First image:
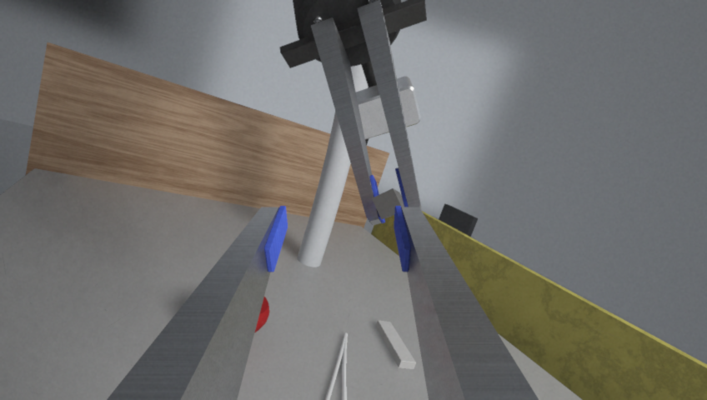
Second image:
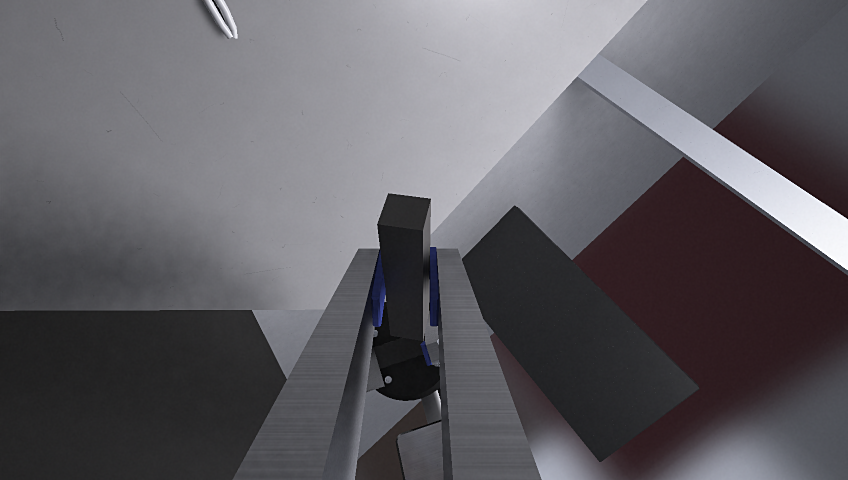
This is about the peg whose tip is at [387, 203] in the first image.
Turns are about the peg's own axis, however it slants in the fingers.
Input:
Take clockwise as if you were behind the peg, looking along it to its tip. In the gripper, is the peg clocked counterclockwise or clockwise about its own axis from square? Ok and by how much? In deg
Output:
Clockwise, 10°
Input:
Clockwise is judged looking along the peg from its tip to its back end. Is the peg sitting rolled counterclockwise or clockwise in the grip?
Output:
Counterclockwise
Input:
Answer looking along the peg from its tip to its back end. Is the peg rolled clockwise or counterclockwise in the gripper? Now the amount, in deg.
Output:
Counterclockwise, 10°
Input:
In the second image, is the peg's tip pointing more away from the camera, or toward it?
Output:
Away
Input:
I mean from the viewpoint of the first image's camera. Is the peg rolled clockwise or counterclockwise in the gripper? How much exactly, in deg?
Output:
Counterclockwise, 10°
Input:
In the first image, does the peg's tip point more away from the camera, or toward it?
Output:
Toward
